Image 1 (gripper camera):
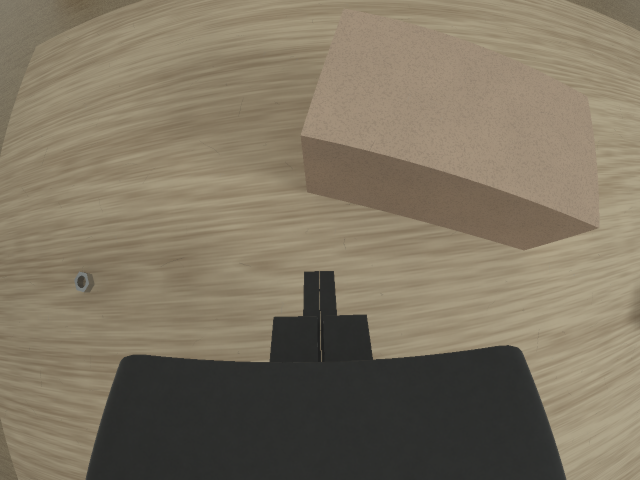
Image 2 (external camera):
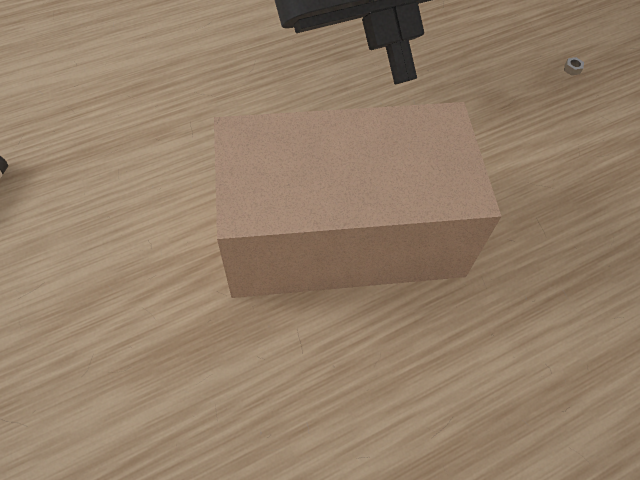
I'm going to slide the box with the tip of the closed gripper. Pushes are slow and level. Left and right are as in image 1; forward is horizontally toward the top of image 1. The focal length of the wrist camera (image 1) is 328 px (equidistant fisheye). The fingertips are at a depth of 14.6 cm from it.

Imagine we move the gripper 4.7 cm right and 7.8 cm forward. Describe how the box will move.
It slides, and turns clockwise by about 15° (seen from above).

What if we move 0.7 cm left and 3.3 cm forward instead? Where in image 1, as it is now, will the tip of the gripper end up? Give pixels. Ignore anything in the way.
(303, 207)

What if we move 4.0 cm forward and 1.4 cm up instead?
(319, 182)

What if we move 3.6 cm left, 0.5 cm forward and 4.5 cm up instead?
(208, 251)

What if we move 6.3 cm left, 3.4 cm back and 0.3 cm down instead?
(187, 345)
